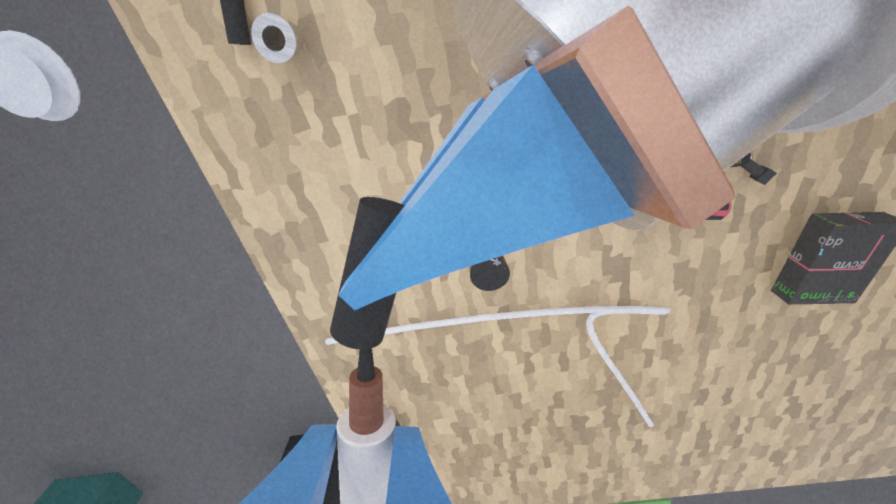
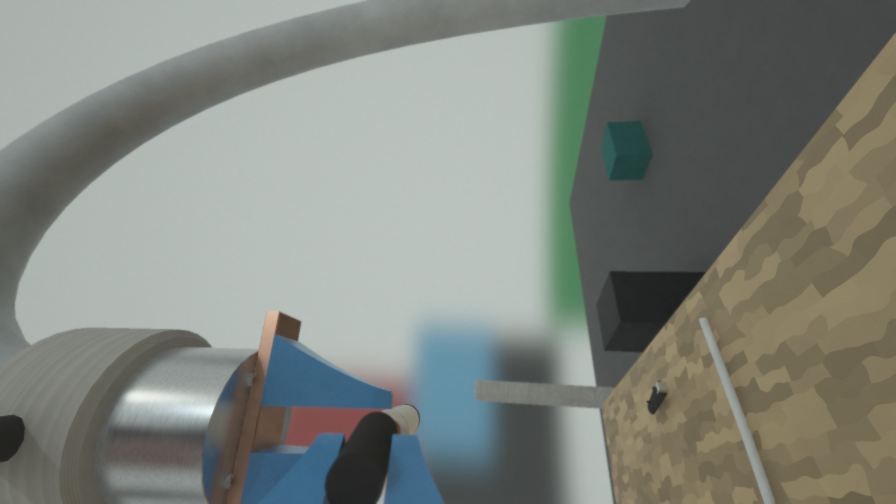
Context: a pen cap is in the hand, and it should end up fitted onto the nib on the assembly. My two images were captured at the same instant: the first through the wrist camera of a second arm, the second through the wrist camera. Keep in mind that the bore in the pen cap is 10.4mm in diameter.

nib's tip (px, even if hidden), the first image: [365, 343]
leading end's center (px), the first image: [357, 333]
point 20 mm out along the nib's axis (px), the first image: [365, 269]
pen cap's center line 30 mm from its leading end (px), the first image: [386, 219]
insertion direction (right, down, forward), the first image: [-0.07, 0.93, 0.37]
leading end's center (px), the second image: [376, 432]
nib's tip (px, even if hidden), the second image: [377, 439]
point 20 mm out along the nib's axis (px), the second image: [364, 448]
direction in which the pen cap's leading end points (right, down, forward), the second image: [-0.04, 0.15, 0.99]
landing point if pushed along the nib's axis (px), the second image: [378, 432]
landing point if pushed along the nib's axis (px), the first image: [357, 342]
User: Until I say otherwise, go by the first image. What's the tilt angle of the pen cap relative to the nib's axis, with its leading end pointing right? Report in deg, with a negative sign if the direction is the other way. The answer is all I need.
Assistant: -13
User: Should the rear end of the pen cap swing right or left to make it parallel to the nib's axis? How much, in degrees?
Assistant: left, 13 degrees
